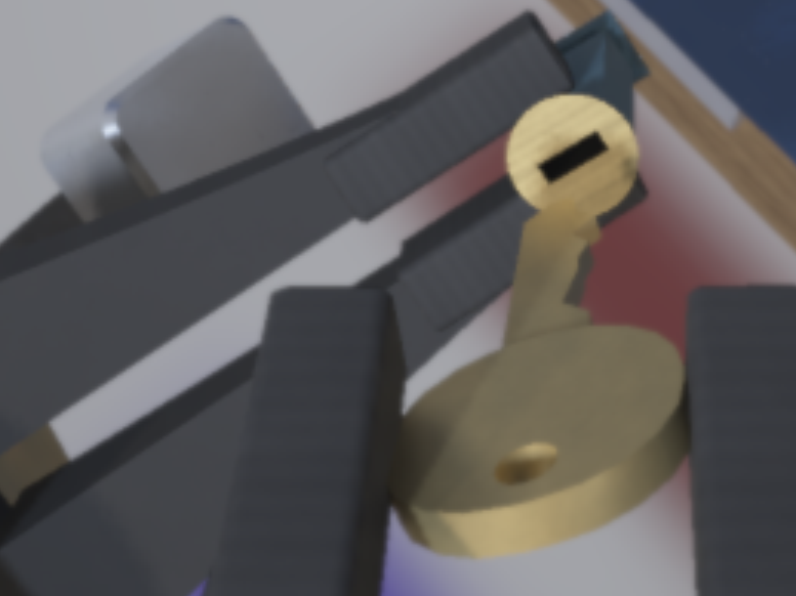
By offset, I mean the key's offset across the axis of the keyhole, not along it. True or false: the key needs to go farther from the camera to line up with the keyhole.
False
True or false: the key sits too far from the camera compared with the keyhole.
True
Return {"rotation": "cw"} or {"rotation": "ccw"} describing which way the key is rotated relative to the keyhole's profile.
{"rotation": "cw"}
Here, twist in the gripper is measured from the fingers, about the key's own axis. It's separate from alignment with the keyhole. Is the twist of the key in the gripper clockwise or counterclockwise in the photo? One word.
counterclockwise
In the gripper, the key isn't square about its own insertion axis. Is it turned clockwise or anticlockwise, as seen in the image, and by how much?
anticlockwise, 16°
